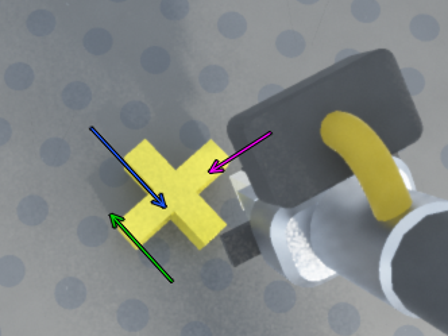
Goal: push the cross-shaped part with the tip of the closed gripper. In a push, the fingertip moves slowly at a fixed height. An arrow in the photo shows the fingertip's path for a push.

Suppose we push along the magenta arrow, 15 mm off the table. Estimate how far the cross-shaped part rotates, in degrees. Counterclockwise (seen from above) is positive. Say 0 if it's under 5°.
0
